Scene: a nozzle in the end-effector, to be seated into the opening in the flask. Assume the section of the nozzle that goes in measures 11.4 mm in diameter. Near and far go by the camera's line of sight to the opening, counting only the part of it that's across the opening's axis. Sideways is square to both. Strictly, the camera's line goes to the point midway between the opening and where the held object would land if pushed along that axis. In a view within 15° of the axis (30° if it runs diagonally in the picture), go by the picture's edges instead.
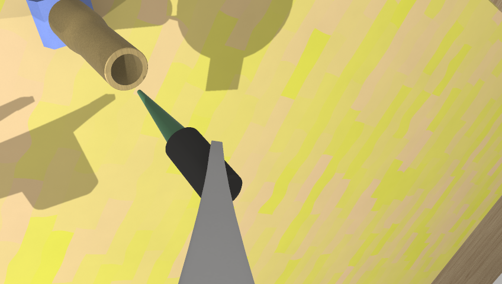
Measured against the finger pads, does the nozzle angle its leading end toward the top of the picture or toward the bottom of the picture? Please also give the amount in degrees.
up, 6°

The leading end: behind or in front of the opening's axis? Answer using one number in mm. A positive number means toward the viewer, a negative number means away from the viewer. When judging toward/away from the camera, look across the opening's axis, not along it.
-5.1

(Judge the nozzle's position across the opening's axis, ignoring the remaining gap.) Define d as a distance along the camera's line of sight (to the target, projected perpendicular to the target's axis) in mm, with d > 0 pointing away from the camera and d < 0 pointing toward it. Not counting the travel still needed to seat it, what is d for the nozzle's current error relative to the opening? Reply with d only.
5.1

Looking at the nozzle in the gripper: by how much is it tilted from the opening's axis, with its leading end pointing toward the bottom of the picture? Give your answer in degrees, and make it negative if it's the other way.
-4

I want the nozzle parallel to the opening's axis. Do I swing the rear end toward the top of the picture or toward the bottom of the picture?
up

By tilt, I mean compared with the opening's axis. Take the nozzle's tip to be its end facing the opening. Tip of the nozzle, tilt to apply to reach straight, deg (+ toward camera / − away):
-4°

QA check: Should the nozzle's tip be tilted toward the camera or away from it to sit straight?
The tip should be tilted 4° away from the camera.

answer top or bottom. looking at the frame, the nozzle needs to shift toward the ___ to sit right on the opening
top

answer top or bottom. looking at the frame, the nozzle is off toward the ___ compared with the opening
bottom

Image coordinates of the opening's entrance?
[127, 69]

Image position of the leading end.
[139, 91]

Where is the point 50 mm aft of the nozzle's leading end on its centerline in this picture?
[187, 148]

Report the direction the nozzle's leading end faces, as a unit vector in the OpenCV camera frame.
[-0.57, -0.56, 0.60]

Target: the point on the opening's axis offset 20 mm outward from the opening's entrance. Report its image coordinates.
[143, 84]

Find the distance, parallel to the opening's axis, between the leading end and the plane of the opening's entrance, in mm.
13.7 mm

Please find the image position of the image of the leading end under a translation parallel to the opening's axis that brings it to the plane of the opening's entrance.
[128, 81]

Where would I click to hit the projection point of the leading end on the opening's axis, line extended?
[138, 79]

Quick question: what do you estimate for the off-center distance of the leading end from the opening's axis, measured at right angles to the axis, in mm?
6.5 mm
